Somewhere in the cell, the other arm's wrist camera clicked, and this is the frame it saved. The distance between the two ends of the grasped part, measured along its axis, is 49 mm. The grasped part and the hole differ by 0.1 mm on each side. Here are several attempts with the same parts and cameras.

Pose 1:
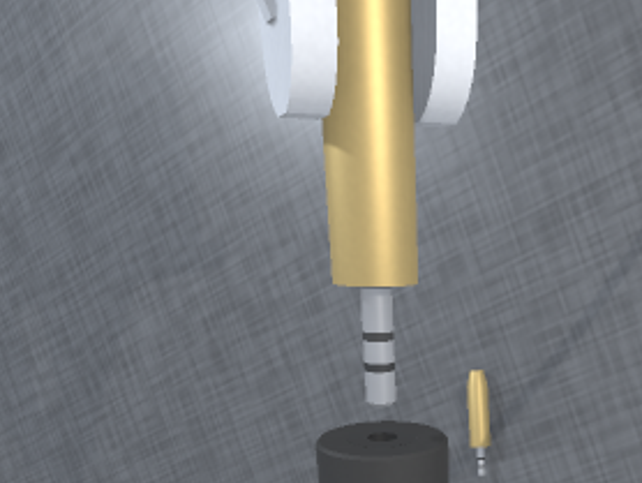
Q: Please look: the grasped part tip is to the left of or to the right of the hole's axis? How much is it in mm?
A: 0.0 mm
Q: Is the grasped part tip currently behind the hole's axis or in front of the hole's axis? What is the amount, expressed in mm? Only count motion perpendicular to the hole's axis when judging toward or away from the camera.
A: 0.1 mm in front
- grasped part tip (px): (381, 404)
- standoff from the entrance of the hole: 4.0 mm

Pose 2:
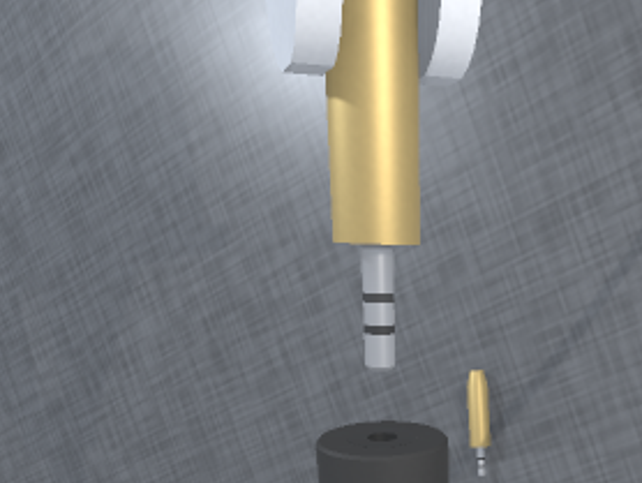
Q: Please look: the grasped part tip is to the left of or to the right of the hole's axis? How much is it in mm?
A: 0.1 mm right
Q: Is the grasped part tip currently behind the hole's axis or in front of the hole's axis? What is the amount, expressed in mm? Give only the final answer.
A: 0.0 mm
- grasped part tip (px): (380, 369)
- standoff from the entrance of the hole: 8.3 mm

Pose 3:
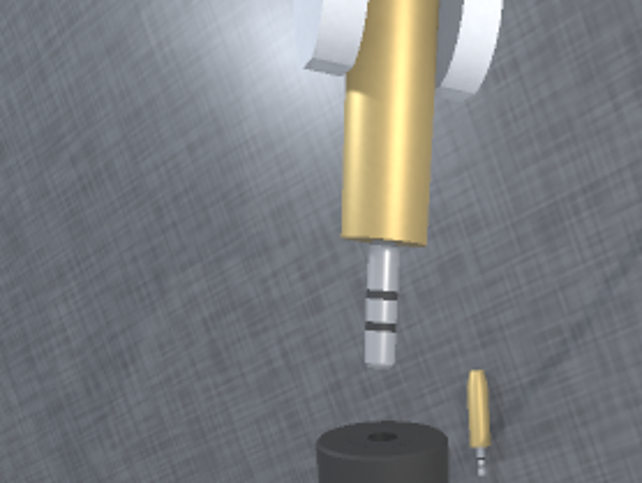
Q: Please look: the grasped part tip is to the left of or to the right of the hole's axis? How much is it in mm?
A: 0.0 mm
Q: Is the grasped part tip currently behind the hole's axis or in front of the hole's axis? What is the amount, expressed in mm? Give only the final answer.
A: 0.1 mm behind
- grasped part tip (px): (379, 367)
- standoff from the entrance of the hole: 8.5 mm

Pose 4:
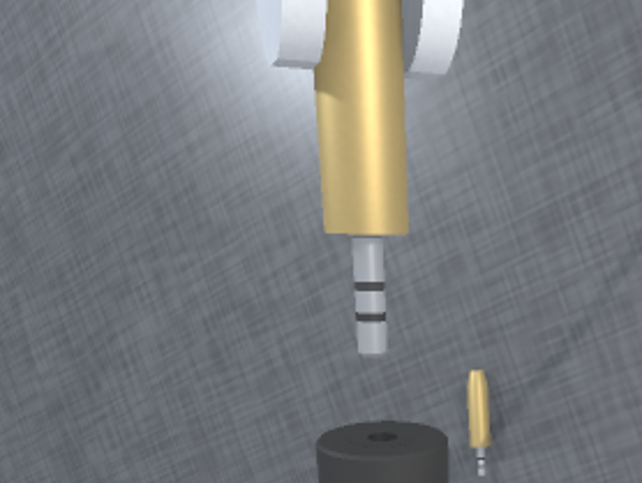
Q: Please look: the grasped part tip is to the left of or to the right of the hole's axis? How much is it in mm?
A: 0.7 mm left
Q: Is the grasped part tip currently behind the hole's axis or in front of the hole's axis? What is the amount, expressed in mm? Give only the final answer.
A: 3.9 mm behind
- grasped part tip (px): (372, 355)
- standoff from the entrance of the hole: 9.2 mm

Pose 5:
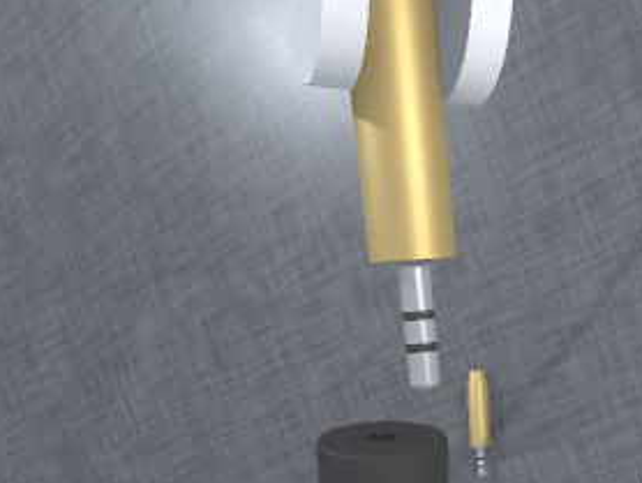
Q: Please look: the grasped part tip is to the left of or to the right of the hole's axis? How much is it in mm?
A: 5.2 mm right
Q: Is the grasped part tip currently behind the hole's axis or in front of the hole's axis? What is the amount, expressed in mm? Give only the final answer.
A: 2.9 mm in front
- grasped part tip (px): (425, 388)
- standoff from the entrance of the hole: 6.6 mm
